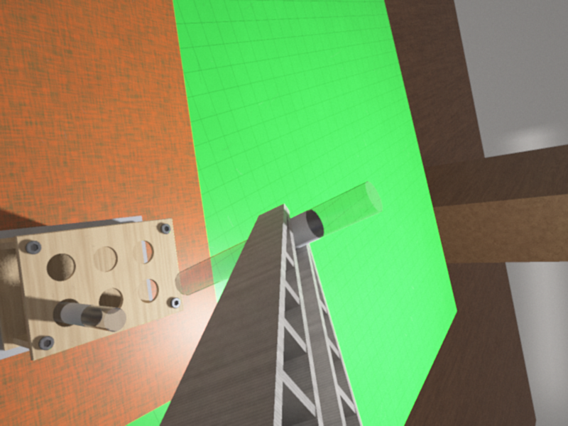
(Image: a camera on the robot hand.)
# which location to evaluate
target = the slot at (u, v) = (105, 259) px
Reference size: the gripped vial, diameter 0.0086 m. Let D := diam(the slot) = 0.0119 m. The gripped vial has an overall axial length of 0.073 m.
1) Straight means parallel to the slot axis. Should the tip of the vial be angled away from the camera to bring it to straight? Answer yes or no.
yes
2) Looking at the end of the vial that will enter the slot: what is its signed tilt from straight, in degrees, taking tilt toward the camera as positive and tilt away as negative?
5°
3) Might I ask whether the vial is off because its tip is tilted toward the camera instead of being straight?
Yes
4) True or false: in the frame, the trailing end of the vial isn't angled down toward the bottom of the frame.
True
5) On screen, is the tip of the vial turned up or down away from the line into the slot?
down
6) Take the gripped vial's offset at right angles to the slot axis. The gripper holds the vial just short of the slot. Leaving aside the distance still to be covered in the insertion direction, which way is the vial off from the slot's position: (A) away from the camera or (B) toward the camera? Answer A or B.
B
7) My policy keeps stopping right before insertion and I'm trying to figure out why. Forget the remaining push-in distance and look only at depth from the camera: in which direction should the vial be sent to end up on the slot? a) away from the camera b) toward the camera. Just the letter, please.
a
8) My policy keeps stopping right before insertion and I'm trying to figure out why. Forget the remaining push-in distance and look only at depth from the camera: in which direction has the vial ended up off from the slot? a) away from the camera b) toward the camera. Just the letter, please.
b
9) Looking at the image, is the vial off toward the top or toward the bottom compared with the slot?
It's off toward the bottom of the image.
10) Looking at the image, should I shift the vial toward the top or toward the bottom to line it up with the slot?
Shift it toward the top of the image.
